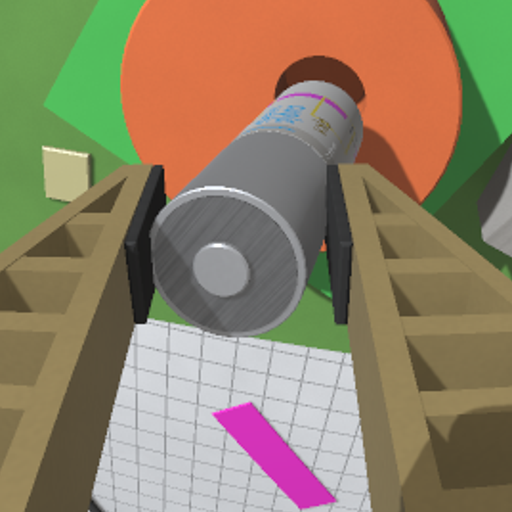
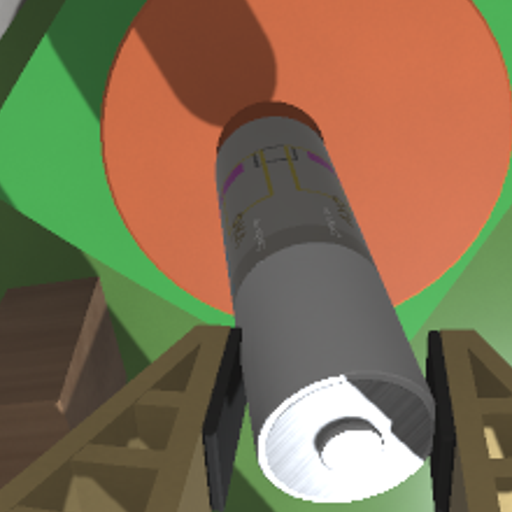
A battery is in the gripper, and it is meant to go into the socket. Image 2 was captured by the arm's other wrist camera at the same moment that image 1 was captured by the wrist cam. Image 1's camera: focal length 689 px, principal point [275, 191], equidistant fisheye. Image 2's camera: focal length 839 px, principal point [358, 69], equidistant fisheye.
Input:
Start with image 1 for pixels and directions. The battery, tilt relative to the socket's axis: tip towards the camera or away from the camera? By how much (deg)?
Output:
Away, 9 degrees
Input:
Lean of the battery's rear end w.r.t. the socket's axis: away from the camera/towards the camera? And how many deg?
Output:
Towards, 9 degrees
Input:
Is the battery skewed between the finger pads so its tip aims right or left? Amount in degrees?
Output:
Right, 13 degrees
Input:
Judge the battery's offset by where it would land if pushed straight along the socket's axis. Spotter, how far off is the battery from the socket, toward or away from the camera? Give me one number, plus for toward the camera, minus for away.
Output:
-1.0 mm
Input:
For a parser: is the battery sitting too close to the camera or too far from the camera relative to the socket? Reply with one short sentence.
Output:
It is too far from the camera.
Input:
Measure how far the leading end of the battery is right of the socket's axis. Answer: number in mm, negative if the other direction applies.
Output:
0.7
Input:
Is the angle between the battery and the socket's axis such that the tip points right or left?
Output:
Right
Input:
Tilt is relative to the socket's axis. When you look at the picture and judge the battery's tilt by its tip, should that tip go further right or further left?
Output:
The tip should go further left.
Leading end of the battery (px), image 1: [315, 127]
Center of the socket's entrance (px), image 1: [319, 99]
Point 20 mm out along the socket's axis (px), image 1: [310, 135]
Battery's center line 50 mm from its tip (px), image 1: [261, 210]
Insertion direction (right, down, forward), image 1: [0.16, -0.49, 0.86]
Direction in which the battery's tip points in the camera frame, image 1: [0.22, -0.33, 0.92]
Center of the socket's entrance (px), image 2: [271, 154]
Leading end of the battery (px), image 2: [272, 169]
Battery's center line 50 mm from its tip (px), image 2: [319, 337]
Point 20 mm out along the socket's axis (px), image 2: [277, 185]
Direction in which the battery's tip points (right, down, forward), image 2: [-0.21, -0.33, 0.92]
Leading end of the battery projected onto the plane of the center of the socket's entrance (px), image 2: [268, 149]
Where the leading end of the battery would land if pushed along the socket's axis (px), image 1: [321, 103]
